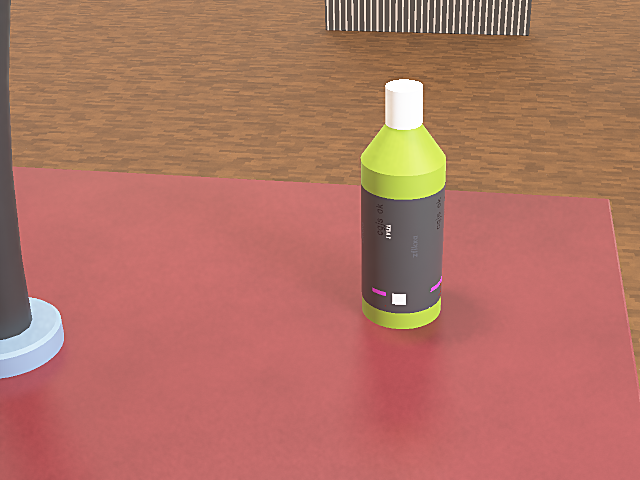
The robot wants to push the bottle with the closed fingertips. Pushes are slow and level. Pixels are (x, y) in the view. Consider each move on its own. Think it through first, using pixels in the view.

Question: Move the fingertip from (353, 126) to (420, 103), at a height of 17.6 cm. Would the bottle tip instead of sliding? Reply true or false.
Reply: Center of mass: (402, 223)
The push is 17.6 cm up, and the edge of the base is 3.3 cm past the center of mass.
Tipping takes table friction over about 0.2, and most tables have more.
Answer: true

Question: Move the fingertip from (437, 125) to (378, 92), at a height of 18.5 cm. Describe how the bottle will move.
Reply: Center of mass: (402, 223)
The push is 18.5 cm up, and the edge of the base is 3.3 cm past the center of mass.
Tipping takes table friction over about 0.2, and most tables have more.
Answer: It starts to tip over.
